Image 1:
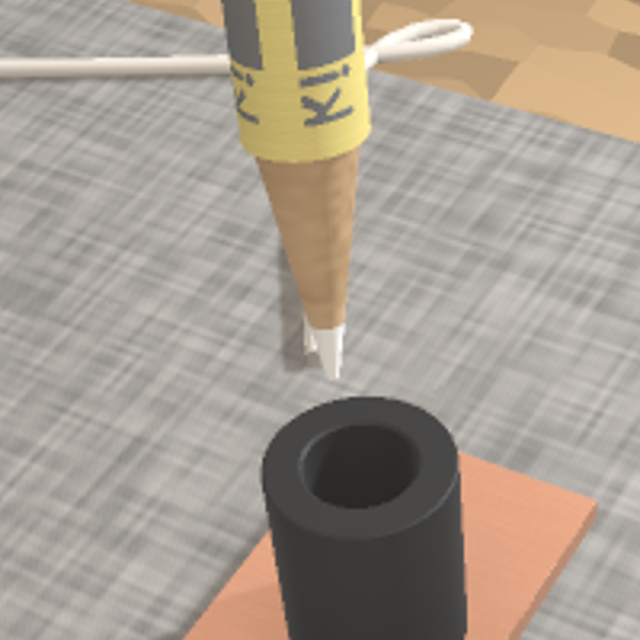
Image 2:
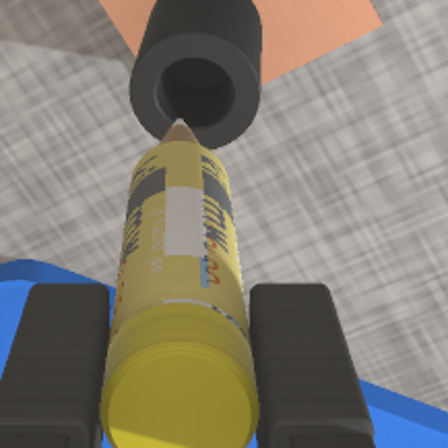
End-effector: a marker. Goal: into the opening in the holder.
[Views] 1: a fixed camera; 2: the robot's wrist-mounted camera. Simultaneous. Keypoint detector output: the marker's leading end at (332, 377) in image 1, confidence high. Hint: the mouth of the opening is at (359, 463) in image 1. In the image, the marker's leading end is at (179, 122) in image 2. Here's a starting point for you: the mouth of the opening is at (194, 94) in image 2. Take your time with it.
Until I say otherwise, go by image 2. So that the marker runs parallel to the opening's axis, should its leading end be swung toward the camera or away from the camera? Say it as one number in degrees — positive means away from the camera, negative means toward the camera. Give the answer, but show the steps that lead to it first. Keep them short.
If it were straight, the marker would be seen about 28° from end-on
It's seen about 18° from end-on
Its rear end leans 28 - 18 = 10° toward the camera, so its leading end points away from the camera
Answer: -10
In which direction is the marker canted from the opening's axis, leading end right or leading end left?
Left
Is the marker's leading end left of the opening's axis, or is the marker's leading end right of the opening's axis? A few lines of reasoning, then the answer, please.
Leading end at (179, 122), opening at (194, 94)
Gap along the axis ≈ 18.7 mm
Pushed straight in, it lands at (186, 87)
Its miss has a component of 9.1 px left
Scale that way ≈ 4.09 px/mm
Offset = 9.1 / 4.09 = 2.2 mm
Answer: Left
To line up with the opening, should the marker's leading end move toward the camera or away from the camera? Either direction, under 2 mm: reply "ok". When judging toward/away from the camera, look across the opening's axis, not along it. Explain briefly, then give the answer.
Image 2: leading end at (179, 122), opening at (194, 94)
Image 1: leading end at (332, 377), opening at (359, 463)
Let g be the gap along the axis, d the offset away from image 2's camera, and s the offset to the right in image 2
s ≈ -2.2 mm
In image 2 it looks 6.8 mm out along the axis: 0.44 g + 0.9 d + 0.01 s = 6.8
In image 1 it looks 13.7 mm out along the axis: 0.7 g - 0.69 d + 0.19 s = 13.7
Solving: g = 18.7 mm, d = -1.5 mm
Answer: ok
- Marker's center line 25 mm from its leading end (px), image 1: (316, 230)
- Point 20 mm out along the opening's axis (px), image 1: (349, 372)
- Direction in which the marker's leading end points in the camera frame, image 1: [0.08, 0.77, 0.63]
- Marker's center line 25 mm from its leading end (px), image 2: (179, 160)
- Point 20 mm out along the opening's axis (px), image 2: (187, 132)
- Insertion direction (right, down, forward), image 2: [0.09, -0.45, 0.89]
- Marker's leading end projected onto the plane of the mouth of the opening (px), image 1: (343, 461)
